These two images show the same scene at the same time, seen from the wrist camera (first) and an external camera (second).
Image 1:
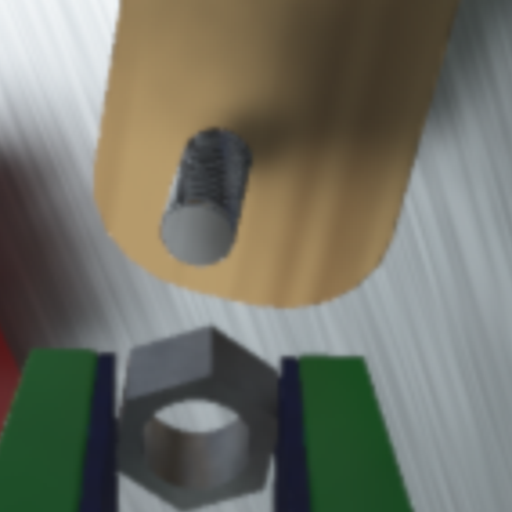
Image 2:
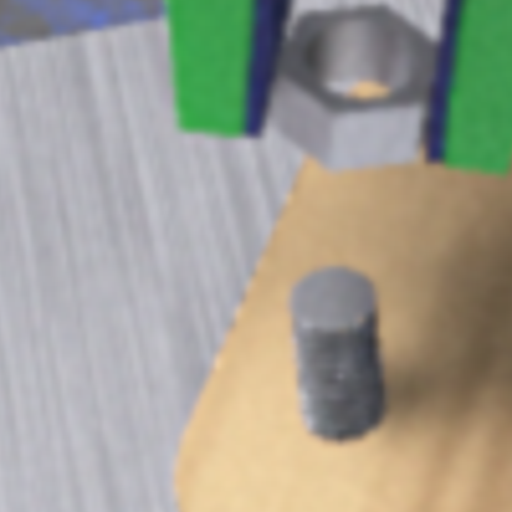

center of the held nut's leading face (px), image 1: (197, 389)
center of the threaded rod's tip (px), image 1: (196, 236)
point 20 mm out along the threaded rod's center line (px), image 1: (149, 419)
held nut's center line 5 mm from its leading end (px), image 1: (196, 444)
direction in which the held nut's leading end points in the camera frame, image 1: [0.02, -0.41, 0.91]
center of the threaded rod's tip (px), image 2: (332, 296)
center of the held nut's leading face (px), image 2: (354, 117)
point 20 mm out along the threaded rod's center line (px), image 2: (310, 73)
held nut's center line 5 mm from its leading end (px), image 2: (360, 59)
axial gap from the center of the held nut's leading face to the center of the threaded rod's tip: 16.5 mm
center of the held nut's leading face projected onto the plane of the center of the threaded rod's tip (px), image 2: (370, 300)
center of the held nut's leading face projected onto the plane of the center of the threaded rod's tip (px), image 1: (230, 242)

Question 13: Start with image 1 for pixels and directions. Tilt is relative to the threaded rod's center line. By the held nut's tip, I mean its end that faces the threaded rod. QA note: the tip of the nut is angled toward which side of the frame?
Left

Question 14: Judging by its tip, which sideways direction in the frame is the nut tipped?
Left

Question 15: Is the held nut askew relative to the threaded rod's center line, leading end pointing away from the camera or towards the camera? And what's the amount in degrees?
away, 2°

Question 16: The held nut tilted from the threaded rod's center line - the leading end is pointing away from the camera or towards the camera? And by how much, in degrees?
away, 2°

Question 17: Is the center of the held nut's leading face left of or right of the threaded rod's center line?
right

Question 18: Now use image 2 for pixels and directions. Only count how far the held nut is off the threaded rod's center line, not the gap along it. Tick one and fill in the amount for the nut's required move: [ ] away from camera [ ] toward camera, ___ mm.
Away from camera, 0.7 mm

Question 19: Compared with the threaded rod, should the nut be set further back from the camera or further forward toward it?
Further back
